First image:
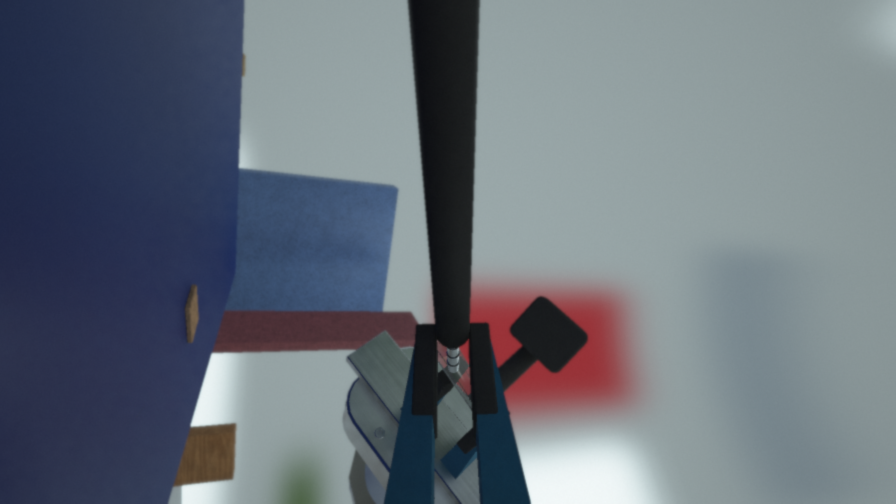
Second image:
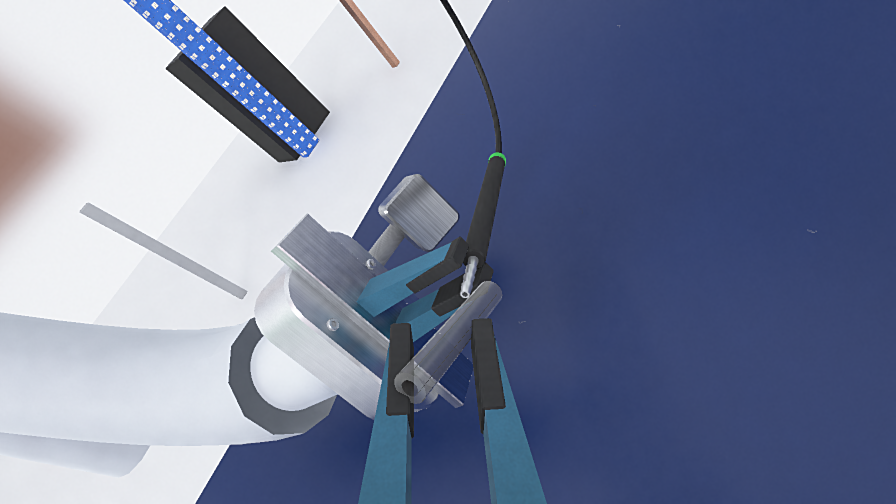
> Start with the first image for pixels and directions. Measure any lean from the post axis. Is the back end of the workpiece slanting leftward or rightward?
It slants rightward.
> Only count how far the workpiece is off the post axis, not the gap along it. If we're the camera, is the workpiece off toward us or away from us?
away from us
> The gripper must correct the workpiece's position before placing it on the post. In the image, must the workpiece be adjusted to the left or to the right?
To the right
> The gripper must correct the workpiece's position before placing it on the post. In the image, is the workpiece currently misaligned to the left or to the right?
To the left
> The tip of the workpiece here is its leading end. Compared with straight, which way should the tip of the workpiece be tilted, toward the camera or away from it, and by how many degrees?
Toward the camera, 5°
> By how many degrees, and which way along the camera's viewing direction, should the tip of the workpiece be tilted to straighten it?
5° toward the camera
